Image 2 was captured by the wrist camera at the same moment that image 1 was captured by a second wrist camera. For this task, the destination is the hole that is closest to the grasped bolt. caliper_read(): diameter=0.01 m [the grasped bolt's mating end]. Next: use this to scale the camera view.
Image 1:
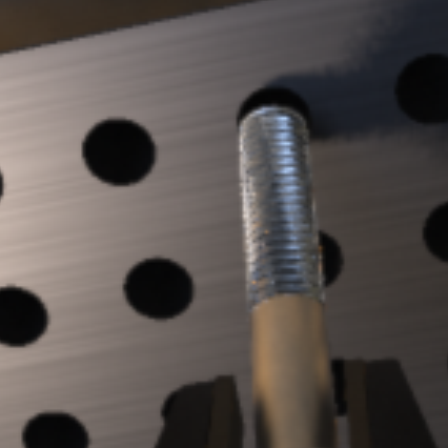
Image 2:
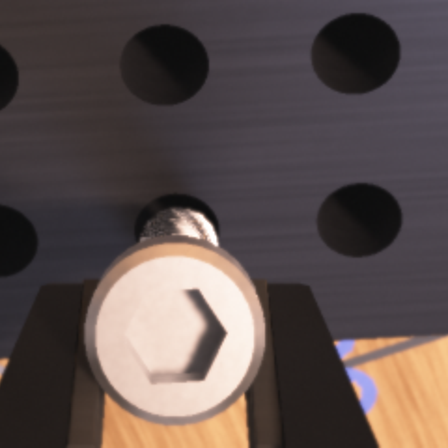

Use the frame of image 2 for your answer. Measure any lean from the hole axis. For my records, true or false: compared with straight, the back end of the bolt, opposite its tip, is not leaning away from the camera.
True

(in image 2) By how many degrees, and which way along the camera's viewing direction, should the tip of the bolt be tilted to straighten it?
25° toward the camera

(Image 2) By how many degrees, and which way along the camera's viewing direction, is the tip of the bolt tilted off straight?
25° away from the camera
